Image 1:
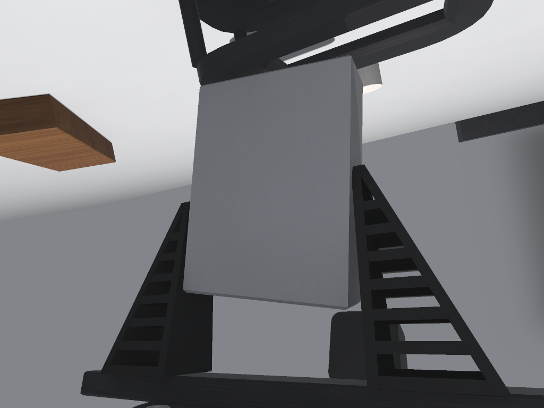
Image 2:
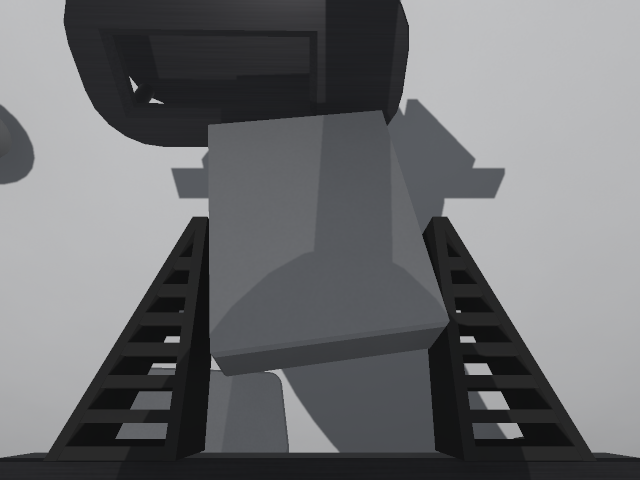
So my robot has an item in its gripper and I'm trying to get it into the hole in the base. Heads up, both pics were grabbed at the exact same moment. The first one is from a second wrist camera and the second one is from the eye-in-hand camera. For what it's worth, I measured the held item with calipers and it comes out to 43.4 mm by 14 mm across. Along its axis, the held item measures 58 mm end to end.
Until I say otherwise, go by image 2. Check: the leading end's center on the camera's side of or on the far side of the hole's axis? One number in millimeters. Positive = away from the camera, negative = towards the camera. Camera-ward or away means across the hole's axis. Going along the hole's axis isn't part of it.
+5.7
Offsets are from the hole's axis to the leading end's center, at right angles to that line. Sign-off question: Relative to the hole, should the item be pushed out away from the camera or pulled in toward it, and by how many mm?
In toward the camera, 5.7 mm
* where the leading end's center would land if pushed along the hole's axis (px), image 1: [273, 57]
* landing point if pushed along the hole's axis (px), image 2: [297, 123]
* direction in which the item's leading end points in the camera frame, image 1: [0.05, -0.99, 0.15]
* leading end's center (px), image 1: [278, 82]
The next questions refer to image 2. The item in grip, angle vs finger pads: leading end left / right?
left
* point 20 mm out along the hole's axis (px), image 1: [369, 114]
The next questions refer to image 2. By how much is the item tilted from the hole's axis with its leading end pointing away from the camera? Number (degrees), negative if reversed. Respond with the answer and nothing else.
-12
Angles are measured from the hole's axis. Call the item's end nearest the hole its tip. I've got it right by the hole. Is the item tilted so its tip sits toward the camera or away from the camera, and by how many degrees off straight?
Tip toward the camera, 12°
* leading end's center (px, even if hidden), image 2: [296, 136]
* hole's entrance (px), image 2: [215, 77]
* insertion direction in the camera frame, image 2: [0.00, -0.67, 0.74]
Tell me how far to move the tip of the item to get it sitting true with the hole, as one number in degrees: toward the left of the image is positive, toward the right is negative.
-13°
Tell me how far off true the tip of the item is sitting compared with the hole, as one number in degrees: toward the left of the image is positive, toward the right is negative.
13°
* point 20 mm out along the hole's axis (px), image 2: [199, 112]
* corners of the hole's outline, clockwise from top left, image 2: [109, 37], [309, 39], [309, 112], [131, 110]
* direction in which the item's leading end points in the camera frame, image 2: [-0.14, -0.84, 0.53]
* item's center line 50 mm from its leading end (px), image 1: [270, 264]
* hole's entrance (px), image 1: [356, 45]
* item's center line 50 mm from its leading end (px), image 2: [325, 312]
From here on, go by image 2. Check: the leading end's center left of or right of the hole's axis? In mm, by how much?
right, 23.6 mm
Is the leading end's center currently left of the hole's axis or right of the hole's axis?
right
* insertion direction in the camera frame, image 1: [-0.20, -0.98, -0.04]
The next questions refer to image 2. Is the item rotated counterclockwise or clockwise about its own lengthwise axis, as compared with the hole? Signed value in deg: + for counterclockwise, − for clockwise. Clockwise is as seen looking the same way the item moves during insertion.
+1
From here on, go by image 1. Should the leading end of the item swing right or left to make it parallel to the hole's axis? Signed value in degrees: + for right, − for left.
-11
